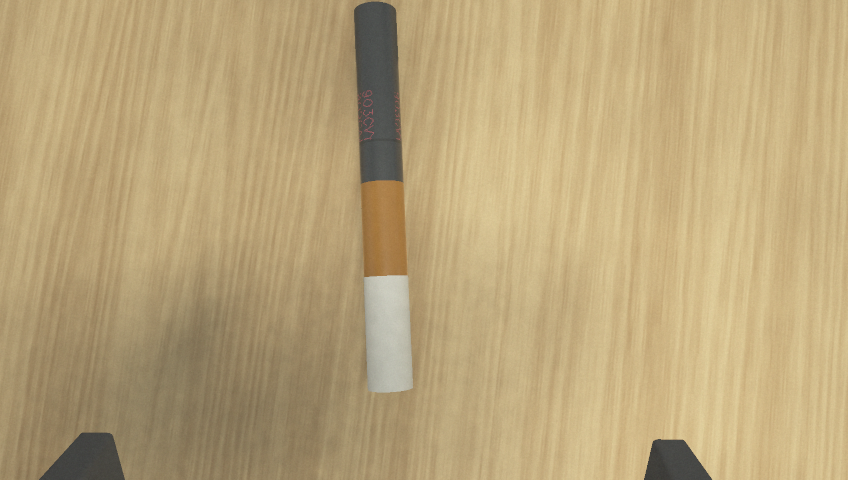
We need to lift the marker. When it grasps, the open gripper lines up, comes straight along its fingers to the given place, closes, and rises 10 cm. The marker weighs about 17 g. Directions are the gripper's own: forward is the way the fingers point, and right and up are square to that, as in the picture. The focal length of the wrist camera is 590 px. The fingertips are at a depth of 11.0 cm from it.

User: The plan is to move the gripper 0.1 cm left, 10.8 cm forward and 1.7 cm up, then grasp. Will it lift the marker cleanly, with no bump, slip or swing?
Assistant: No

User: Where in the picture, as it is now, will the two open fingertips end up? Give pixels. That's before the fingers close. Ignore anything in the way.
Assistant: (254, 183) and (543, 187)

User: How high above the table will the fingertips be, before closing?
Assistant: 2.4 cm
